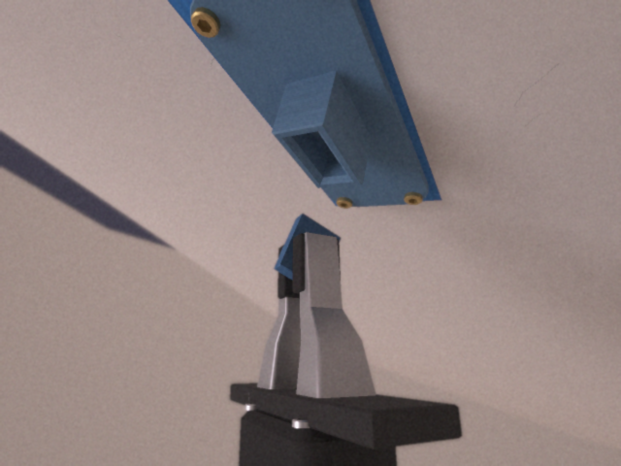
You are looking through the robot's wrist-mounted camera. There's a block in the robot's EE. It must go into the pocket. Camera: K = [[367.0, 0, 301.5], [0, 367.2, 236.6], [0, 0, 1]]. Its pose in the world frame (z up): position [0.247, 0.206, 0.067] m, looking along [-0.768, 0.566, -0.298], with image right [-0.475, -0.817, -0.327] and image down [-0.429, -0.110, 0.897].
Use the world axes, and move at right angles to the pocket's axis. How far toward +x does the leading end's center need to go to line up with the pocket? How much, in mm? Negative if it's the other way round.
29.6
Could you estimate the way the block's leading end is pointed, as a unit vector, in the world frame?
[-0.21, 0.11, -0.97]
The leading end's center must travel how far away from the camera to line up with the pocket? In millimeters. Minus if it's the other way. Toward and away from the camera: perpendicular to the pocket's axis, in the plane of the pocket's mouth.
-32.7
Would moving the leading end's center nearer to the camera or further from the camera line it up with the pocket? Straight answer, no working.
Nearer
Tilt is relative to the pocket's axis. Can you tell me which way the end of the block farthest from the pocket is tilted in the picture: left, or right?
Left
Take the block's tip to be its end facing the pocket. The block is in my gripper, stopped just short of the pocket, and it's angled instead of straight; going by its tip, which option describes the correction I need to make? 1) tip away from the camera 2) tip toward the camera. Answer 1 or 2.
2
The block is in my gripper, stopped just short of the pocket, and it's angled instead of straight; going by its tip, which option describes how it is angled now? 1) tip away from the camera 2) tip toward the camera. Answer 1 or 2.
1
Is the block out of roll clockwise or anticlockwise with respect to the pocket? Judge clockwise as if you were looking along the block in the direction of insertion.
Anticlockwise
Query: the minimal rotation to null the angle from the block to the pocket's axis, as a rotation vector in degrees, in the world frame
[1, -12, -2]
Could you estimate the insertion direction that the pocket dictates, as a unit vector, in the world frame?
[0.00, 0.13, -0.99]
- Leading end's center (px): [318, 227]
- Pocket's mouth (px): [319, 161]
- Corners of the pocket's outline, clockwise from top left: [289, 140], [316, 136], [346, 179], [322, 181]
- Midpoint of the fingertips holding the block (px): [307, 243]
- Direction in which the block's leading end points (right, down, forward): [0.33, -0.79, 0.51]
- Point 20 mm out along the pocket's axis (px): [302, 232]
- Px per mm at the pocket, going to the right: 4.0
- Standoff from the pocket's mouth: 3.5 mm
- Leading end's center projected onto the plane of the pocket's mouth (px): [320, 218]
